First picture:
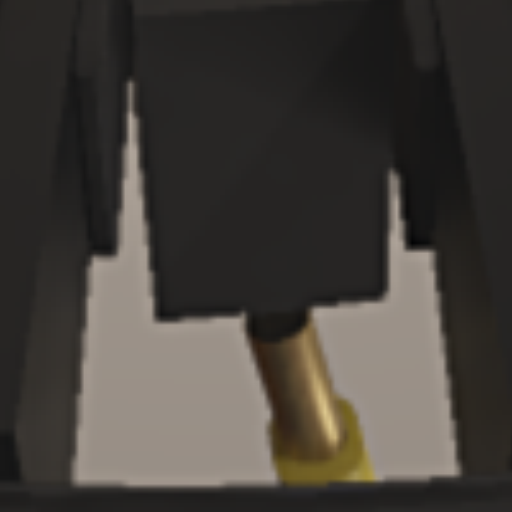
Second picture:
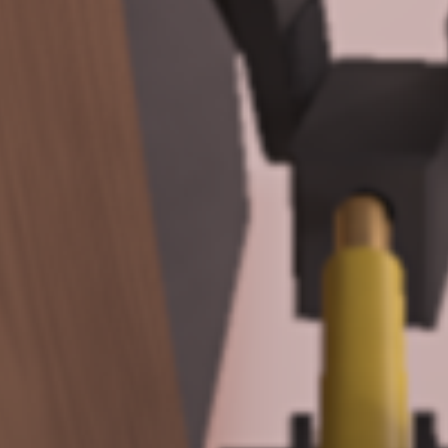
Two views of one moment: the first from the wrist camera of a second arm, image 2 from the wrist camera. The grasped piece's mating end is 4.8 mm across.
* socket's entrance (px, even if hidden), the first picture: [270, 256]
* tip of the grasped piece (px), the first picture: [277, 318]
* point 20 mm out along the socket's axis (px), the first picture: [272, 429]
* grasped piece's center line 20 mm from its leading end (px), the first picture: [327, 476]
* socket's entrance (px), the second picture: [367, 213]
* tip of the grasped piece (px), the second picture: [361, 217]
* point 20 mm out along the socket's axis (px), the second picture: [328, 313]
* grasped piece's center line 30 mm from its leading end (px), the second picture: [362, 383]
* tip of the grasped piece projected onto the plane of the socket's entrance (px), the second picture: [369, 196]
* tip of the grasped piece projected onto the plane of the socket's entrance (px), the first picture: [276, 275]

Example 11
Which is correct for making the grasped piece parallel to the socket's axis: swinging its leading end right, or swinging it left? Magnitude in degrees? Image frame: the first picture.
right, 10°

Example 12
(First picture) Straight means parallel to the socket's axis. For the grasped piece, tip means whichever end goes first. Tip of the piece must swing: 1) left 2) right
2

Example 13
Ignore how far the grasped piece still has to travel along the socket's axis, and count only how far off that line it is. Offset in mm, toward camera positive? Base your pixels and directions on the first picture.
1.9 mm

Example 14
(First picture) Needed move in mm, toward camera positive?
-1.9 mm

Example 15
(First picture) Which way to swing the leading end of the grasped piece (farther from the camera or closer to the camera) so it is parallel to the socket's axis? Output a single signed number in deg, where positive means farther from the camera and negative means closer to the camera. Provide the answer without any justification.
+1
